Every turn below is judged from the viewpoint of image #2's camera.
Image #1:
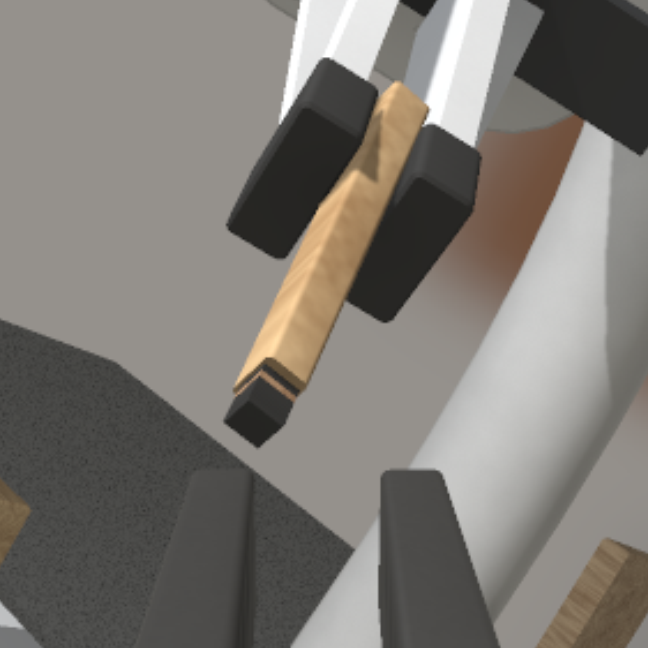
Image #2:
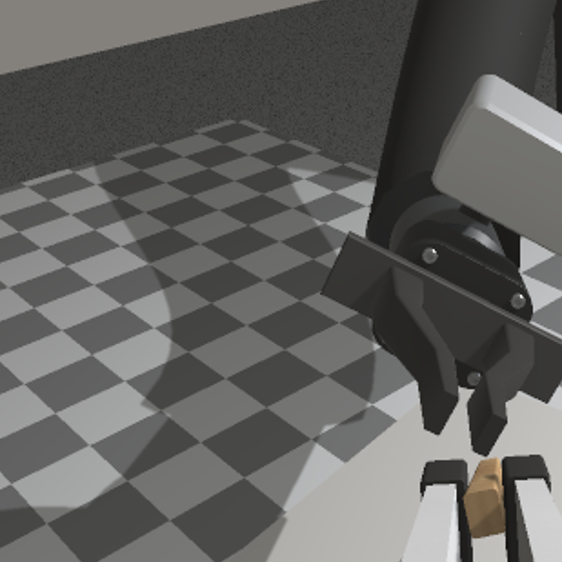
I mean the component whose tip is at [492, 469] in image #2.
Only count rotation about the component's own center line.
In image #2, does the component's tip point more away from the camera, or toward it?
Away

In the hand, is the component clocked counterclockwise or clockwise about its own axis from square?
Counterclockwise

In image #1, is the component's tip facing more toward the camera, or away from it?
Toward
